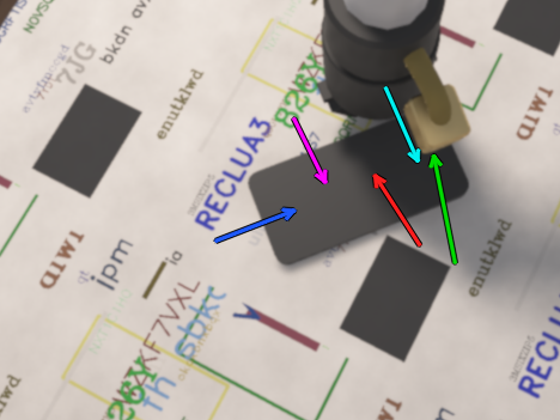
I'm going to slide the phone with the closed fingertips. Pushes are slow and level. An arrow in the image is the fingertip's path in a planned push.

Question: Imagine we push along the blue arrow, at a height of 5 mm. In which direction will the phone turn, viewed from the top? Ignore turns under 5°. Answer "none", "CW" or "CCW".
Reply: none
